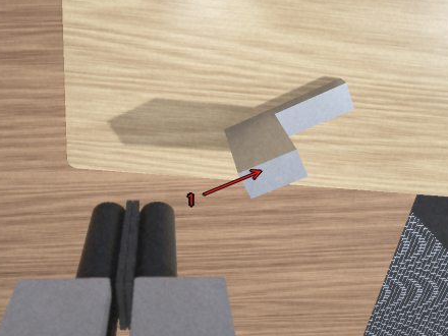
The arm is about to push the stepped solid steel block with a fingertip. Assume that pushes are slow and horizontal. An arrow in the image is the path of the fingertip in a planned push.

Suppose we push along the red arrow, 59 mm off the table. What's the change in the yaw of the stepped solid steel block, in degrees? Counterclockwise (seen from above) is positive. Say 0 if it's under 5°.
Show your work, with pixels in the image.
The push goes from (204, 194) to (260, 171).
In the image, it goes mostly right.
The center of mass is at (271, 143). Projected to the push's height, it's at (280, 160).
The push's line passes through the center of mass.
Pushing right, through the center of mass, slides it with almost no turn.
Answer: 0
